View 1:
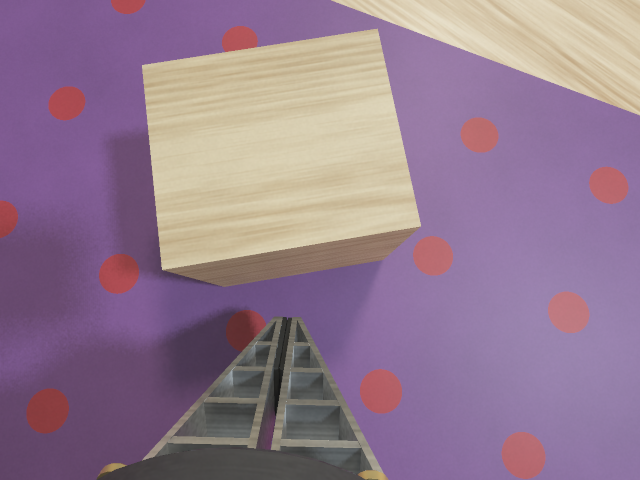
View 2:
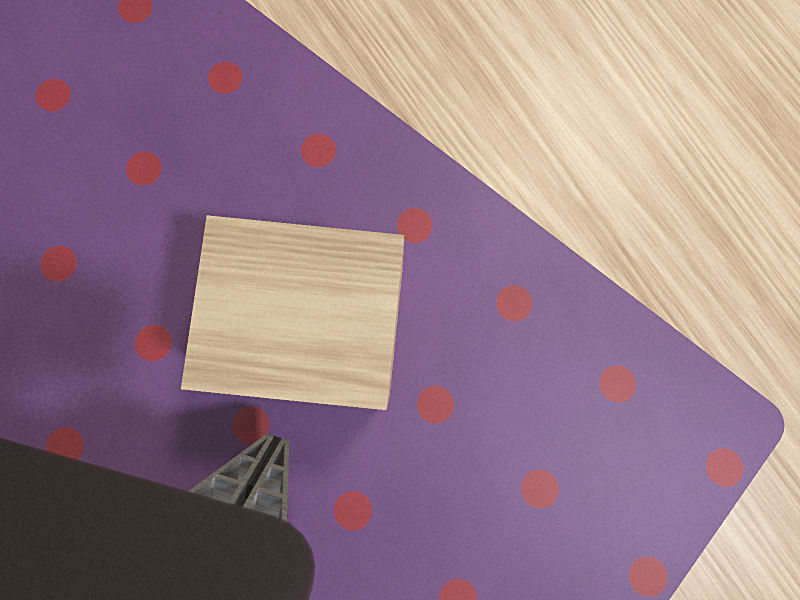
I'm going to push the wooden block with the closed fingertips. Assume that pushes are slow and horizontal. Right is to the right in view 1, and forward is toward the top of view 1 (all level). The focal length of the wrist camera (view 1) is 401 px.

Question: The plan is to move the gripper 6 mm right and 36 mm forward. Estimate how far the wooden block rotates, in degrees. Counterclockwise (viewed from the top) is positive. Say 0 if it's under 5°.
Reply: 6
